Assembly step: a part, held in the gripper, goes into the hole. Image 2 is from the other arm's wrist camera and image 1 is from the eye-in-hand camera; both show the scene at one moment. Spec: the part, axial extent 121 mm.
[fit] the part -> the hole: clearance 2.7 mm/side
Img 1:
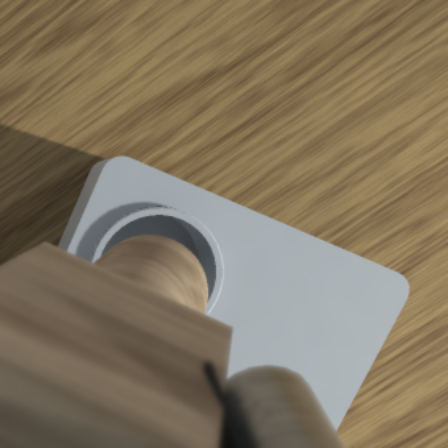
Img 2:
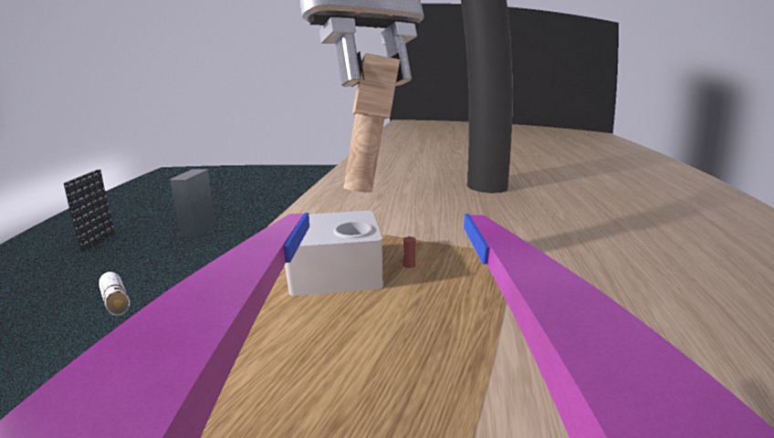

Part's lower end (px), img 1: (148, 292)
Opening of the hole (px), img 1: (156, 274)
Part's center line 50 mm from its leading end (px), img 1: (114, 344)
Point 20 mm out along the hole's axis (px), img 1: (167, 283)
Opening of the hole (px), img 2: (352, 228)
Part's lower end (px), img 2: (357, 189)
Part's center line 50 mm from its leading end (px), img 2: (366, 135)
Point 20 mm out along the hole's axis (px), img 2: (352, 208)
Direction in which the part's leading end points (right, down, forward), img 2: [-0.17, 0.97, 0.19]
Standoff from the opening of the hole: 37 mm
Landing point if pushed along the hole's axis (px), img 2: (359, 226)
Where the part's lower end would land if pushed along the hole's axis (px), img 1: (130, 275)
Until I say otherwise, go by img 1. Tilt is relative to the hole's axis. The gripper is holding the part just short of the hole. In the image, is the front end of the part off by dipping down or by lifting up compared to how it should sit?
up
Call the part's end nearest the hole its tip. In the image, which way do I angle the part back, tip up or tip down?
Tip down
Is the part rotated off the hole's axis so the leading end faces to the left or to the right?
Right
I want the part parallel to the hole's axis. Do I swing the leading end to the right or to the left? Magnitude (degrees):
Left, 14°
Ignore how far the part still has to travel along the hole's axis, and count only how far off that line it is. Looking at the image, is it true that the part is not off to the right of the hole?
Yes
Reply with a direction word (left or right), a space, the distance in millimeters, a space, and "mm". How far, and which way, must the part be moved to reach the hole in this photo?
right 7 mm
